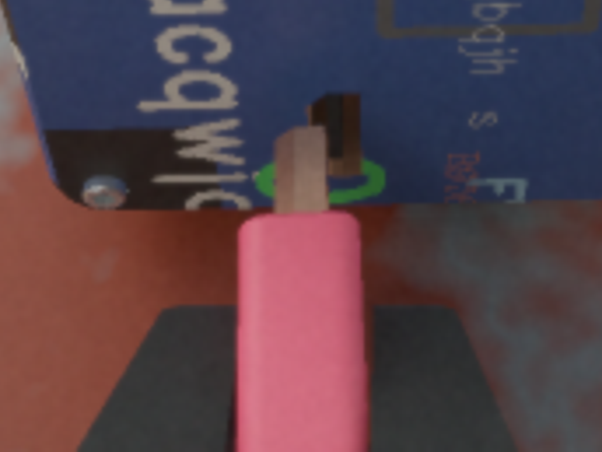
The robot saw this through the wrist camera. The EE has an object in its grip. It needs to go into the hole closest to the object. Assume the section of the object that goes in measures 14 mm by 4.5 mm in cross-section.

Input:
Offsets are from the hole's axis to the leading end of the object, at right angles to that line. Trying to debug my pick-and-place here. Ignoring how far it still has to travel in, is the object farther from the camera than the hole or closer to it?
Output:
Closer
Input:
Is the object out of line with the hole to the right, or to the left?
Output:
left
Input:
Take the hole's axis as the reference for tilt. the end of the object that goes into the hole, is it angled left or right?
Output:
left
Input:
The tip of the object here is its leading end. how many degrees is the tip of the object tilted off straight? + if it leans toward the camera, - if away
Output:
+4°
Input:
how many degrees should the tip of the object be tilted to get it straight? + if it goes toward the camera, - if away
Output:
-4°
